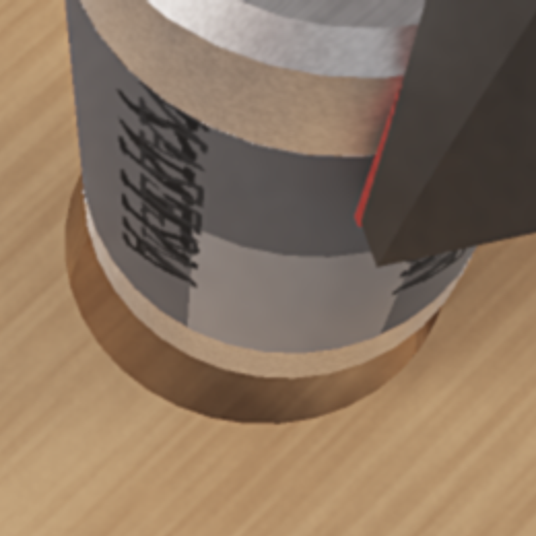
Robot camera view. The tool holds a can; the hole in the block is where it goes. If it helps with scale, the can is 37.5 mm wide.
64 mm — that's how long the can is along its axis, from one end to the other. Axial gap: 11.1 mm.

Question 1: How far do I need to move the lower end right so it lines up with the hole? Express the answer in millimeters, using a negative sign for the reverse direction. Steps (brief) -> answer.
Lower end at [280, 196], hole at [257, 242]
Gap along the axis ≈ 11.1 mm
Pushed straight in, it lands at [268, 247]
Its miss has a component of 11.6 px right
Scale that way ≈ 9.8 px/mm
Offset = 11.6 / 9.8 = 1.2 mm
Answer: -1.2

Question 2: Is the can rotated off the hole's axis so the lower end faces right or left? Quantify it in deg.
Right, 1°

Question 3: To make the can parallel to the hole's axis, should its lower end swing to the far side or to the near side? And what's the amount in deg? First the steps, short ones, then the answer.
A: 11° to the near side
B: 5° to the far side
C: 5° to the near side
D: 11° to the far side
Lower end at [280, 196]
30 mm back along its center line: [309, 44]
If it were straight, that would be at [322, 16]
The difference has a component of 29.9 px to the near side
At about 11.04 px/mm, that's 29.9 / 11.04 = 2.7 mm
Its upper end leans asin(2.7 / 30) = 5° that way, so its lower end points to the far side
Answer: C

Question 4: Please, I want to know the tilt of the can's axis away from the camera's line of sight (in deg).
23°
